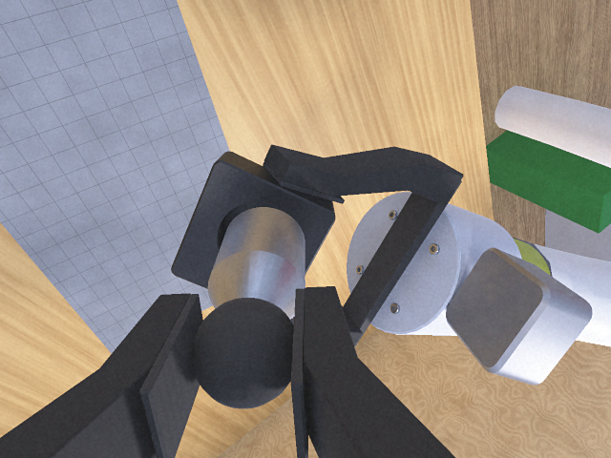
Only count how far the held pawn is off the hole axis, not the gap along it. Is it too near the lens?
Yes
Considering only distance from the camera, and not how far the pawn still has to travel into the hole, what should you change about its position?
Move it farther from the camera
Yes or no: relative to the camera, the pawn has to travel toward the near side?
No
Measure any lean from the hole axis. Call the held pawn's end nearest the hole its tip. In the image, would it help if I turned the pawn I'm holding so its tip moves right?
Yes
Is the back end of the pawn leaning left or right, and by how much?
Right, 2°
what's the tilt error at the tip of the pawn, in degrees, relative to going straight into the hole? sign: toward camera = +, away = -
+6°
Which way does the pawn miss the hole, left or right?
right
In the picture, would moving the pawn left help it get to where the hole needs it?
Yes
